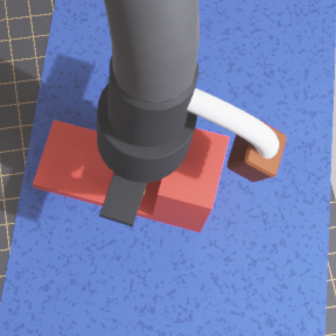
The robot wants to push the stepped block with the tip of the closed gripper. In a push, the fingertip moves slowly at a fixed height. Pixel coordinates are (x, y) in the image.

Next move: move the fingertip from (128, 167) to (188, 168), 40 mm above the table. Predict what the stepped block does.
It slides along with almost no turn.
